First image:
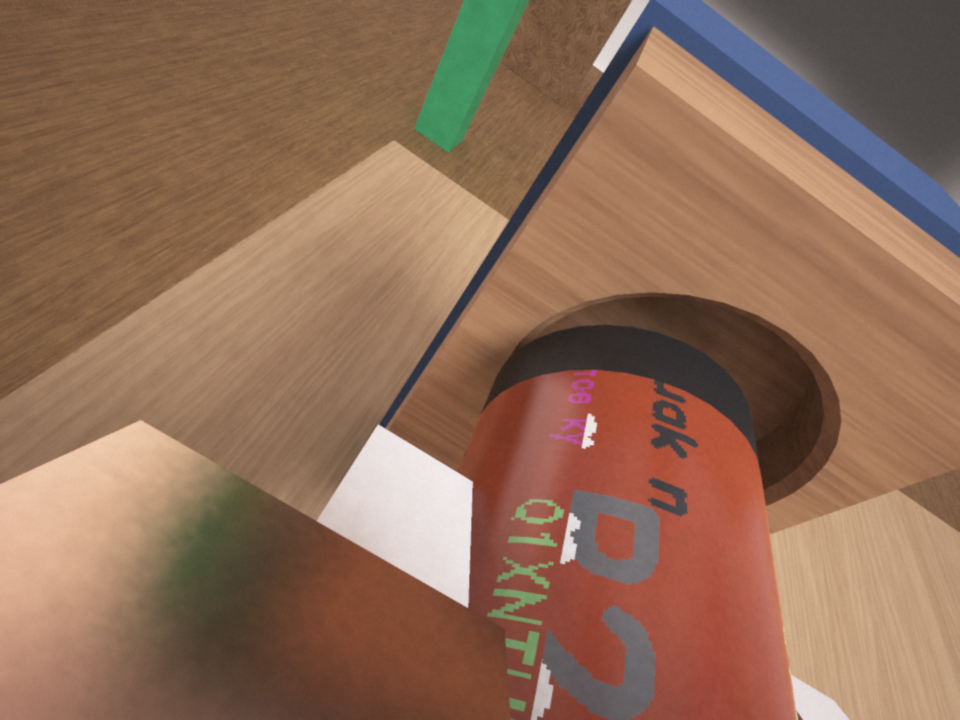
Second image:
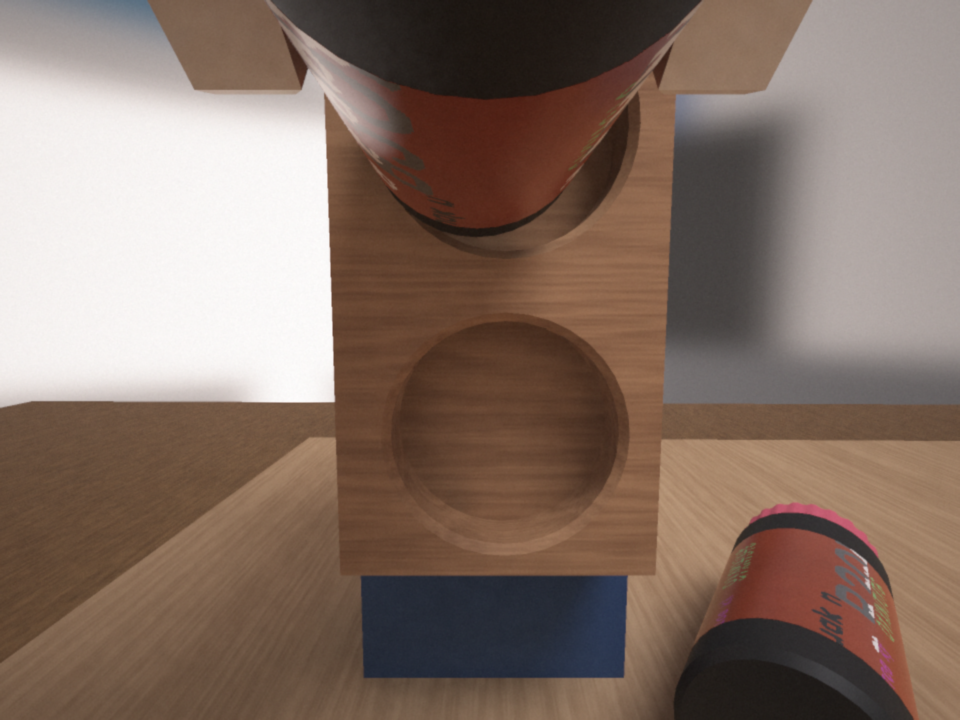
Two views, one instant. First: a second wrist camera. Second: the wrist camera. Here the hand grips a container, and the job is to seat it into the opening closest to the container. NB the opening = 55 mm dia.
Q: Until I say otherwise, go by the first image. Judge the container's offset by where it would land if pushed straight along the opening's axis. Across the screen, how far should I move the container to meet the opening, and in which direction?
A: 7 mm to the right
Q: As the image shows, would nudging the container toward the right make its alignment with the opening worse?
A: No
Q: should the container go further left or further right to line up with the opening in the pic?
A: further right
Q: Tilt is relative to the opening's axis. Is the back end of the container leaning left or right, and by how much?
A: Right, 2°
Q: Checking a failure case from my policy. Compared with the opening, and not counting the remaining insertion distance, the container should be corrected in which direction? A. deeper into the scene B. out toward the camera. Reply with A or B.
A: A
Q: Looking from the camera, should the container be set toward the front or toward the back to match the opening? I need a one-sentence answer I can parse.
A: It should be set toward the back.
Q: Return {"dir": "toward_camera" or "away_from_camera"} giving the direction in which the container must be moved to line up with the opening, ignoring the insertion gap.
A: {"dir": "away_from_camera"}
